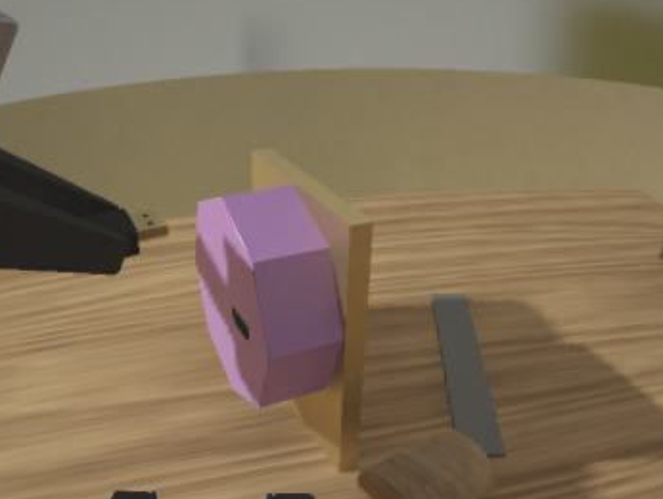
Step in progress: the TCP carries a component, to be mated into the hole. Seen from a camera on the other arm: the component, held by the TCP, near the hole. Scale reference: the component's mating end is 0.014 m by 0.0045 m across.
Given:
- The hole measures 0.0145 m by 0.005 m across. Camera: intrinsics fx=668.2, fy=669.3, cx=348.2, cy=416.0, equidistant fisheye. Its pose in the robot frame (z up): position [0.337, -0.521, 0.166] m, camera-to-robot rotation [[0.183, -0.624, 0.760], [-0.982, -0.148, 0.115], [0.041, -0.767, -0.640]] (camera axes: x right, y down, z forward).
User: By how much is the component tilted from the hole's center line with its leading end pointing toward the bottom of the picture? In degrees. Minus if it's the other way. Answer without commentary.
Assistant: +1

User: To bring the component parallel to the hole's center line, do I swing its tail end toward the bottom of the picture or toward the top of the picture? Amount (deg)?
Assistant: down, 1°

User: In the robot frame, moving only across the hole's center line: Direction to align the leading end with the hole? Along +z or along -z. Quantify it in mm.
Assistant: -z, 38 mm

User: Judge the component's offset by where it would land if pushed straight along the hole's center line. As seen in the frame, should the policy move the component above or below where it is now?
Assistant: Below

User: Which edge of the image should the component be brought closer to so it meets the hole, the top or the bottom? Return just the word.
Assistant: bottom

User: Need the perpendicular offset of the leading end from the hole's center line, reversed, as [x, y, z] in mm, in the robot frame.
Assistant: [-1.1, -0.9, -38.3]

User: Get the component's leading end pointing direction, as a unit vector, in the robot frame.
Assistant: [0.62, -0.78, -0.01]

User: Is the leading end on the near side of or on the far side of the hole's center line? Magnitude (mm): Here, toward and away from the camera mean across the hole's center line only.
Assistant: near side, 17 mm

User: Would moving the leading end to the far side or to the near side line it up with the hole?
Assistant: far side

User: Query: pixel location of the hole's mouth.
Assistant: [240, 324]

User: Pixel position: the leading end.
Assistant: [162, 224]

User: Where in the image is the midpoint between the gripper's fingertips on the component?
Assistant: [120, 239]

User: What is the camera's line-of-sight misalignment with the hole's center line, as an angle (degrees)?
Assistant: 74°

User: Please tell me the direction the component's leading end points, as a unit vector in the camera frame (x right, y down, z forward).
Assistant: [0.88, -0.26, 0.39]

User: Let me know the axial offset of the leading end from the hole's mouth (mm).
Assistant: 21 mm

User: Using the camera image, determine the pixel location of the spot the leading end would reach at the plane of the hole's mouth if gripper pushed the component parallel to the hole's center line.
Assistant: [233, 210]

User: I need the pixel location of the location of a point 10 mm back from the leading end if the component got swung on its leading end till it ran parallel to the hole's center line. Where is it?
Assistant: [128, 231]
